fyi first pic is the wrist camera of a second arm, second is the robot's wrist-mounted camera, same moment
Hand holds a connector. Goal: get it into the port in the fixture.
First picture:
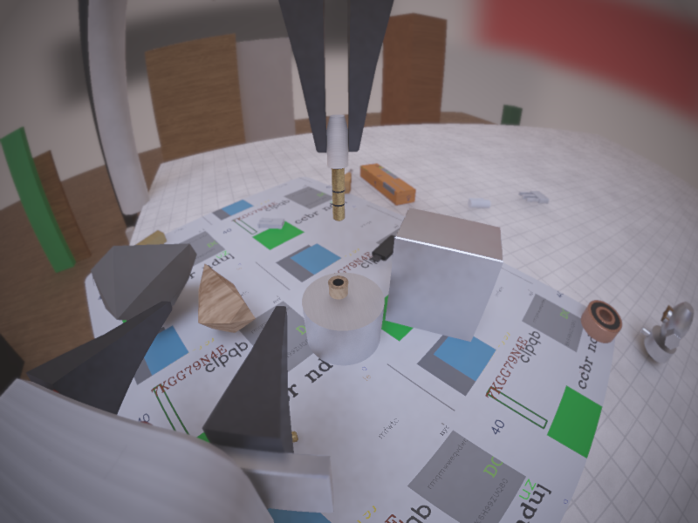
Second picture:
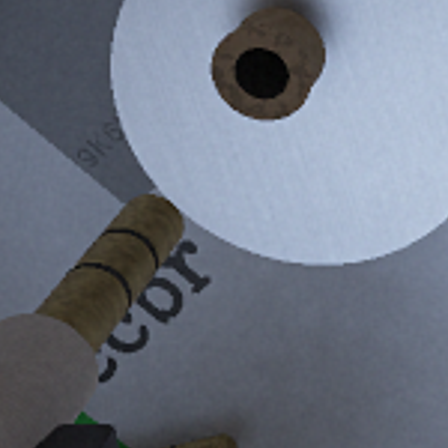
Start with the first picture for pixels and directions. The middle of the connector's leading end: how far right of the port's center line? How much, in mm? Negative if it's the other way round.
+1
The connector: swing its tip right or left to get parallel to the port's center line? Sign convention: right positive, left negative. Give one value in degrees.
0
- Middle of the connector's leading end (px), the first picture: [338, 219]
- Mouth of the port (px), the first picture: [338, 282]
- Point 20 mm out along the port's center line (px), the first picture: [337, 256]
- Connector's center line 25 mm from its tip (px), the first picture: [338, 174]
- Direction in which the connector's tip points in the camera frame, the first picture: [0.00, 0.79, 0.61]
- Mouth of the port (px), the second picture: [261, 73]
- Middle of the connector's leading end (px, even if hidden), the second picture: [156, 219]
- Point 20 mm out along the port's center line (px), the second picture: [214, 131]
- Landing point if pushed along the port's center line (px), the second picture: [271, 73]
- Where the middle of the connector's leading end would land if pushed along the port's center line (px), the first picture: [340, 282]
